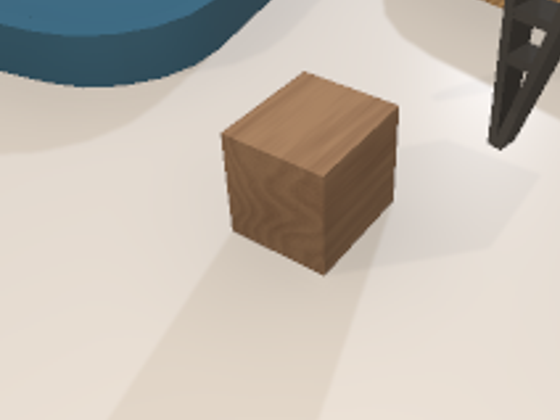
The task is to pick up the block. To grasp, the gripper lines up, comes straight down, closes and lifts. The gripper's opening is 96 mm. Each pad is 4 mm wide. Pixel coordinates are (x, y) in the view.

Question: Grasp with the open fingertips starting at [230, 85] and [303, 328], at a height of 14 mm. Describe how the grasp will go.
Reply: It slips out as the fingers close.
